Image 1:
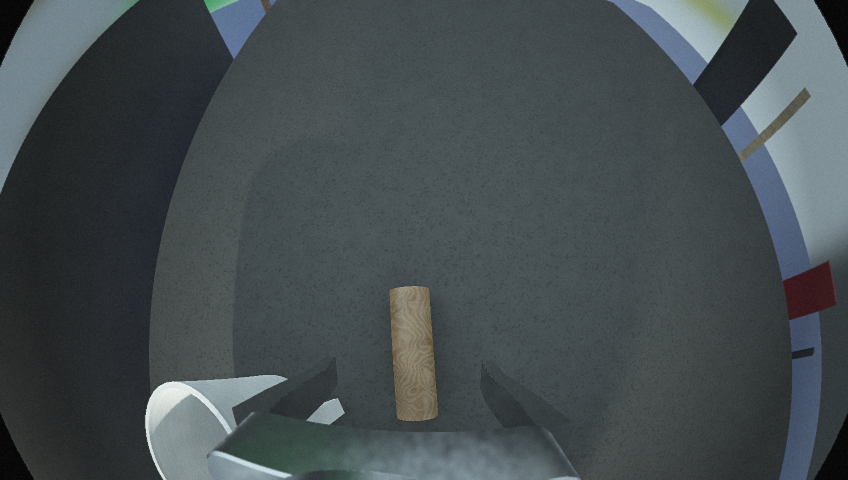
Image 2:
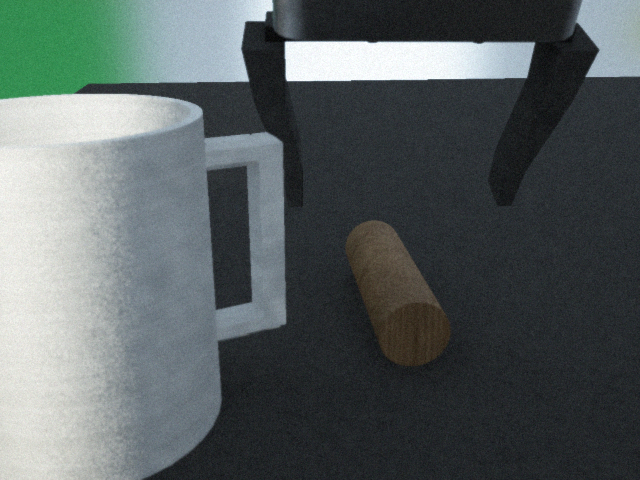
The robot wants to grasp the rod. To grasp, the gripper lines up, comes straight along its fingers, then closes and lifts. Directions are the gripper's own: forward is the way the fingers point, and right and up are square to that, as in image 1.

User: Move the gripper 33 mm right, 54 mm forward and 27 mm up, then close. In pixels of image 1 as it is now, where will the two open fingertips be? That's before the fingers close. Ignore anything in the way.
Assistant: (402, 306) and (513, 304)

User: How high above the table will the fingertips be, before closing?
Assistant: 20 mm

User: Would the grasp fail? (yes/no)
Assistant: yes

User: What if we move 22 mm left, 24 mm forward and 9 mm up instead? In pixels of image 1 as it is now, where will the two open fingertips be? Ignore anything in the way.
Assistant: (314, 339) and (439, 345)

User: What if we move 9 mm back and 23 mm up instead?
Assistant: (328, 338) and (486, 342)
